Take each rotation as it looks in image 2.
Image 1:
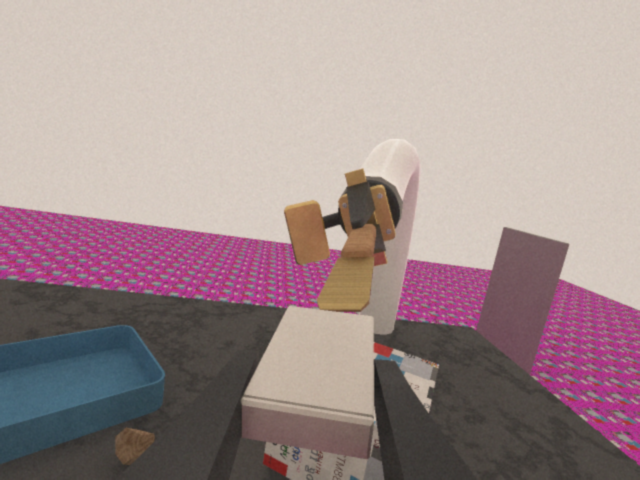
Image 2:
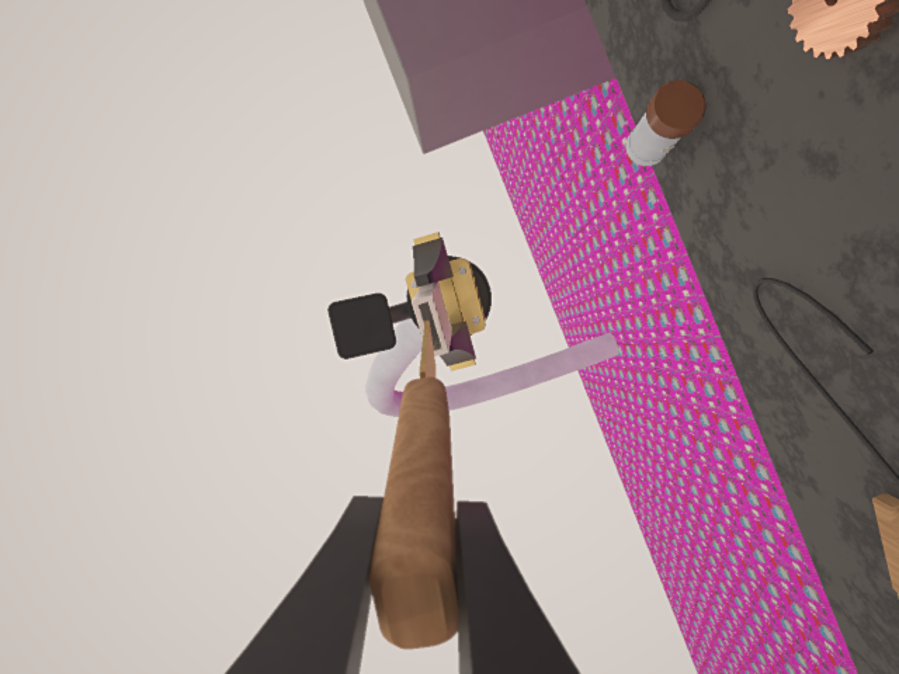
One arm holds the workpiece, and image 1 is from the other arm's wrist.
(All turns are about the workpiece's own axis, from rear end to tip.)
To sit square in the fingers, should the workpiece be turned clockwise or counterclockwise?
clockwise
